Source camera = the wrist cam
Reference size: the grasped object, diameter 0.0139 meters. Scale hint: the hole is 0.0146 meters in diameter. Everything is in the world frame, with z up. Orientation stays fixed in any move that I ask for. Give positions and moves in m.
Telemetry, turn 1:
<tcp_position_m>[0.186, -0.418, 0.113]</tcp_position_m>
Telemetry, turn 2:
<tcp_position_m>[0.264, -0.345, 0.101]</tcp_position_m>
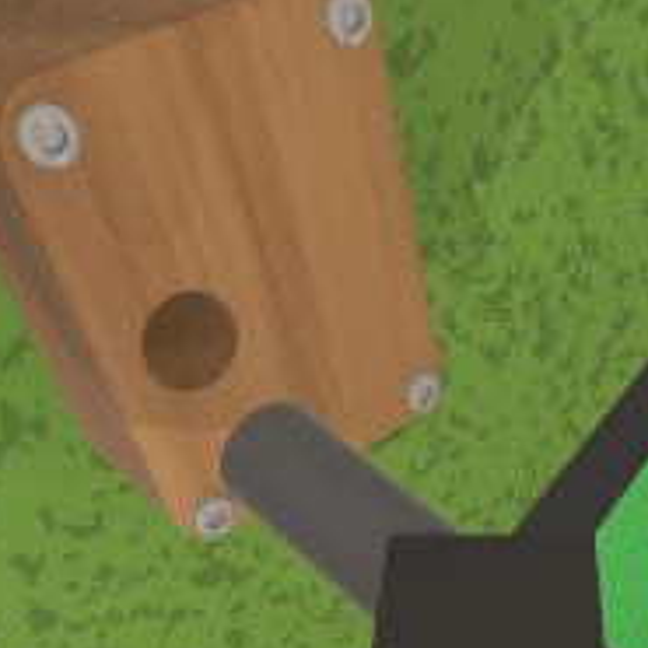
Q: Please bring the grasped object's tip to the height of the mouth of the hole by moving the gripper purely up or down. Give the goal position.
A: [0.264, -0.345, 0.073]
